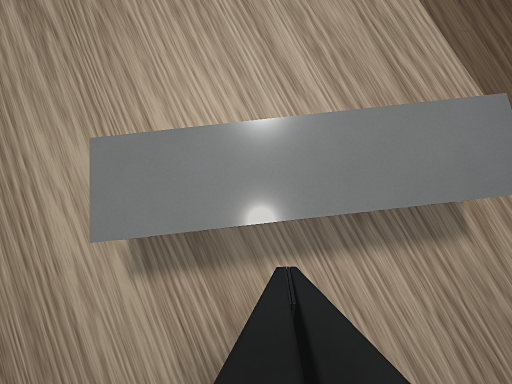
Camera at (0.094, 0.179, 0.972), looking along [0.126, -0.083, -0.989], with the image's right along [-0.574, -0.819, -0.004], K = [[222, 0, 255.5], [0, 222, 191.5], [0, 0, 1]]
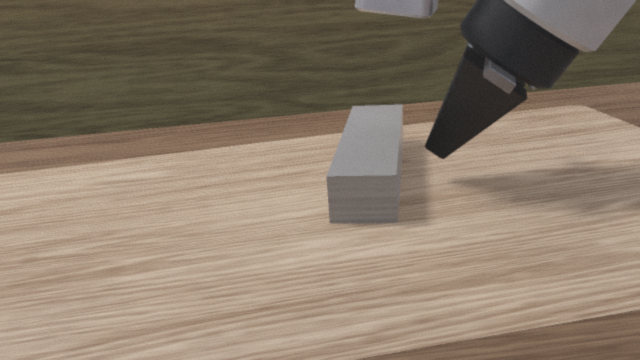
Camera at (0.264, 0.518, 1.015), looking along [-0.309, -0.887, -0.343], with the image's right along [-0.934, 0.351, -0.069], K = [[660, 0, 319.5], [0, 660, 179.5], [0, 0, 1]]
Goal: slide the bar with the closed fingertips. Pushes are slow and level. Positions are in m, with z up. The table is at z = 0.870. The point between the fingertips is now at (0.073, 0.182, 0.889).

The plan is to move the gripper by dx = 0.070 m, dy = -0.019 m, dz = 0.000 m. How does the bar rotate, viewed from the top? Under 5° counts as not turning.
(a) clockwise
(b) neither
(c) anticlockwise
a

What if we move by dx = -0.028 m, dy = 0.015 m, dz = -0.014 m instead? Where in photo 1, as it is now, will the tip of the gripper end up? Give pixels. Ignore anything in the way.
(291, 356)

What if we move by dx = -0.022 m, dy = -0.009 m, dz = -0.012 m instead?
(331, 306)

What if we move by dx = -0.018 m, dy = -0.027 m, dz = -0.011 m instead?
(361, 271)

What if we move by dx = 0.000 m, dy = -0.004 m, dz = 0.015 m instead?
(301, 283)

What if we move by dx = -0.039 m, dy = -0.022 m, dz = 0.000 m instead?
(405, 338)

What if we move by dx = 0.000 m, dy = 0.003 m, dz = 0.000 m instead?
(278, 284)
